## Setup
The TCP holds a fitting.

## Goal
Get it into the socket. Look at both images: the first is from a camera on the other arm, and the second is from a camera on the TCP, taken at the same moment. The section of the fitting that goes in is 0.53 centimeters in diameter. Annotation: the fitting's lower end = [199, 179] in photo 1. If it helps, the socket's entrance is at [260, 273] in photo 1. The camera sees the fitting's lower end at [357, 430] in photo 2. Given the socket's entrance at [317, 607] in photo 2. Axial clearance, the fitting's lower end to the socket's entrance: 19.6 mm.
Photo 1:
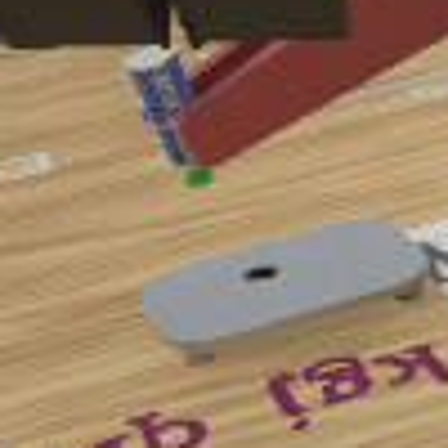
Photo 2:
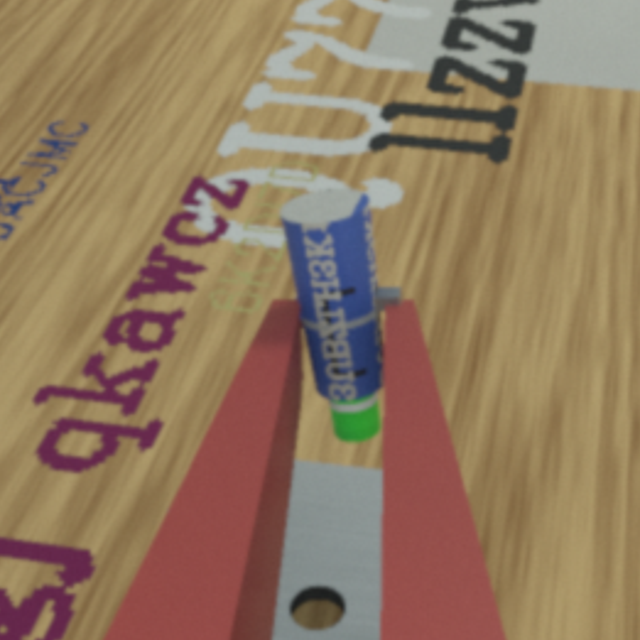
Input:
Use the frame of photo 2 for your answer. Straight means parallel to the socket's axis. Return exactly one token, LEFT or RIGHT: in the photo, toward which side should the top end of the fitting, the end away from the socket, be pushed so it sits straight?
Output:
RIGHT
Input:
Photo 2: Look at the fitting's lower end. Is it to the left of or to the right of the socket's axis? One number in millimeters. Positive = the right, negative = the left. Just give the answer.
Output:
4.8
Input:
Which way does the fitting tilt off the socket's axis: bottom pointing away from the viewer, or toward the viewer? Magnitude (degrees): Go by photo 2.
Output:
12° toward
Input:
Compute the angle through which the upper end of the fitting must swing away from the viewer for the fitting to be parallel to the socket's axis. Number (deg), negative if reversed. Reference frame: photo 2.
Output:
-12
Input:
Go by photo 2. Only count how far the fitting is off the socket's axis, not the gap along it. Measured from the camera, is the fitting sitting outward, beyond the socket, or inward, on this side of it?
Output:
Outward
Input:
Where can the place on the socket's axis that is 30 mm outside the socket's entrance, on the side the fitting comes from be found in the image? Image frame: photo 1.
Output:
[230, 120]
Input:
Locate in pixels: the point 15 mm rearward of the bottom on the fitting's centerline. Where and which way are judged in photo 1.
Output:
[171, 109]
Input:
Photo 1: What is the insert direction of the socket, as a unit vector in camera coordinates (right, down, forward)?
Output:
[0.15, 0.91, 0.38]
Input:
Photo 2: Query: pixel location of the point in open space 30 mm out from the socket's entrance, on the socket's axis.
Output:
[311, 391]
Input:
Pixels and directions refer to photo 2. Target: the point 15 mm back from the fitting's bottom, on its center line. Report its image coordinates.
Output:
[339, 302]
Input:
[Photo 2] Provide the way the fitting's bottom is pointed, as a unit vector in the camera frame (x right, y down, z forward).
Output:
[0.13, 0.96, 0.24]
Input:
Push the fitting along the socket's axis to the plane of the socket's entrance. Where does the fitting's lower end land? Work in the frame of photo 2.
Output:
[359, 564]
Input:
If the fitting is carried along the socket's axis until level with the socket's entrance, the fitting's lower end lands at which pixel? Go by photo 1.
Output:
[220, 277]
